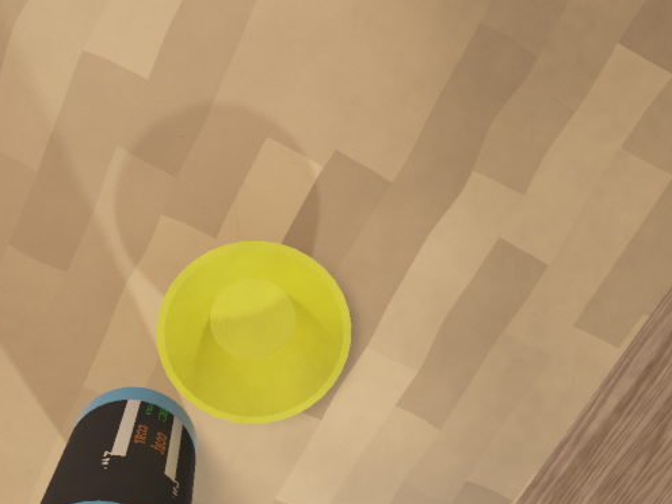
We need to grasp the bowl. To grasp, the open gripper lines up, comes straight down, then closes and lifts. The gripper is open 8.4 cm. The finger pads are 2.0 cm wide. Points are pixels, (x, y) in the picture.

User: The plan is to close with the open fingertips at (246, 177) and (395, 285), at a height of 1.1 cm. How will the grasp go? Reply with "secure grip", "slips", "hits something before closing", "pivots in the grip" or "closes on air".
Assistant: slips
